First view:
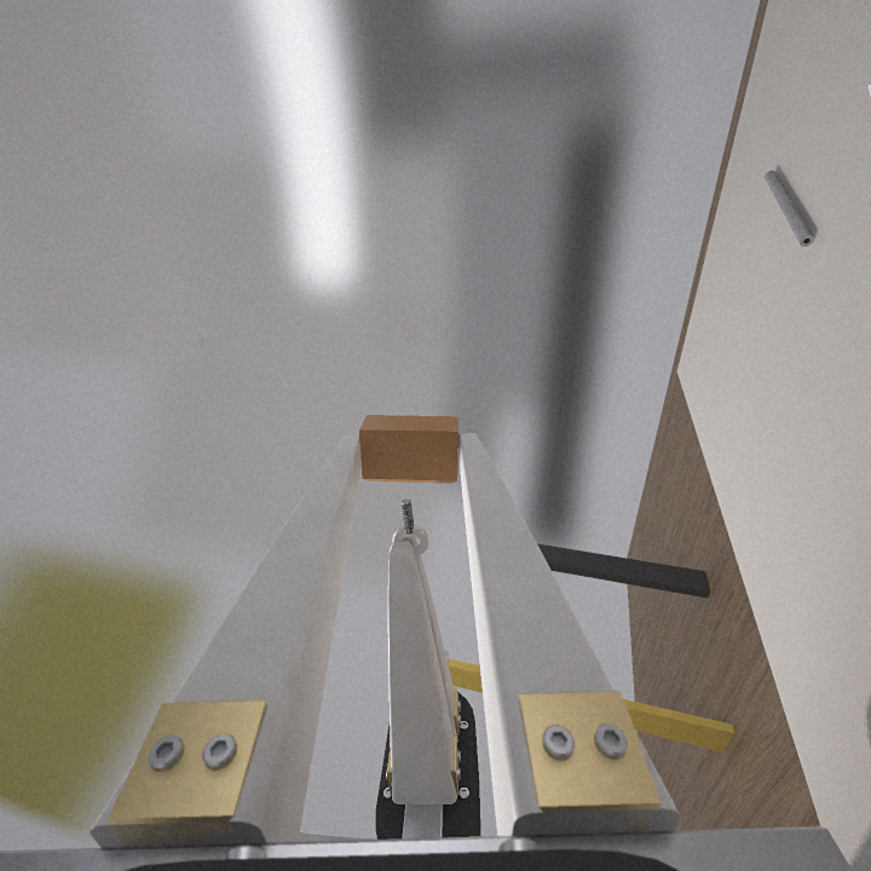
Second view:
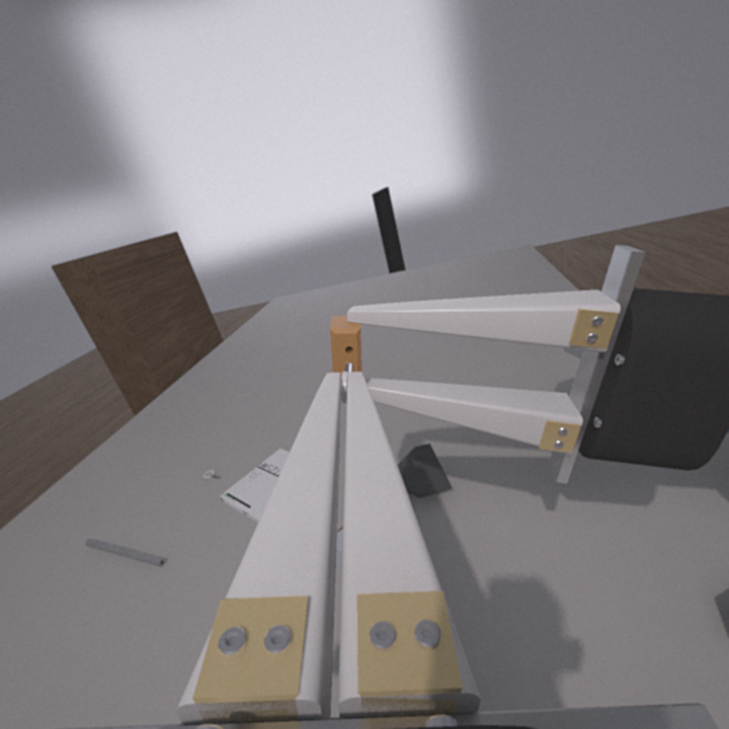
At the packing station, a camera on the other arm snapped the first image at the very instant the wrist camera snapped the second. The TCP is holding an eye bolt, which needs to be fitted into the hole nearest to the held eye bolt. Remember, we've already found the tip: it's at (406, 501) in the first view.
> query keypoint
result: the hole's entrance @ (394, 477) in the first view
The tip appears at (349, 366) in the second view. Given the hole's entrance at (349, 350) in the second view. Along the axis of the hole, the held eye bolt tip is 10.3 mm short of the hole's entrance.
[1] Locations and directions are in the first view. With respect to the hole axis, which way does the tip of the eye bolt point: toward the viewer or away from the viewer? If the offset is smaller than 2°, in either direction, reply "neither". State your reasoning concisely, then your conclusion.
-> Tip at (406, 501)
20 mm back along its center line: (411, 542)
If it were straight, that would be at (407, 544)
The difference has a component of 1.5 px away from the viewer
At about 1.45 px/mm, that's 1.5 / 1.45 = 1.0 mm
Its tail end leans asin(1.0 / 20) = 3° that way, so its tip points toward the viewer
Final answer: toward

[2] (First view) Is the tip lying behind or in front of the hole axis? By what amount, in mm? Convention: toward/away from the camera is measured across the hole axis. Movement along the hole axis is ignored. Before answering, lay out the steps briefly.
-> The first view: tip at (406, 501), hole at (394, 477)
The second view: tip at (349, 366), hole at (349, 350)
Let g be the gap along the axis, d the offset away from the first view's camera, and s the offset to the right in the first view
s ≈ 4.1 mm
In the first view it looks 9.5 mm out along the axis: 0.89 g - 0.46 d + 0.01 s = 9.5
In the second view it looks 0.4 mm across the axis (right is positive): -1.0 d - 0.05 s = 0.4
Solving: g = 10.3 mm, d = -0.6 mm
Final answer: 0.6 mm in front

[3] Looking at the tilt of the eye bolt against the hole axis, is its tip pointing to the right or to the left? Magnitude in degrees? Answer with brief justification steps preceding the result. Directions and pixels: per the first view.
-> Tip at (406, 501)
20 mm back along its center line: (411, 542)
If it were straight, that would be at (407, 544)
The difference has a component of 4.6 px to the right
At about 2.48 px/mm, that's 4.6 / 2.48 = 1.9 mm
Its tail end leans asin(1.9 / 20) = 5° that way, so its tip points to the left
Final answer: 5° left
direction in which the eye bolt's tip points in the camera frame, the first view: [-0.09, -0.90, -0.43]
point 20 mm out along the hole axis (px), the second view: (348, 366)
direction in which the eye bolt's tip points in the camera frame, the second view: [0.05, -0.50, 0.87]
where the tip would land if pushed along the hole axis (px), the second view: (349, 357)
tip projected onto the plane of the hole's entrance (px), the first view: (405, 477)
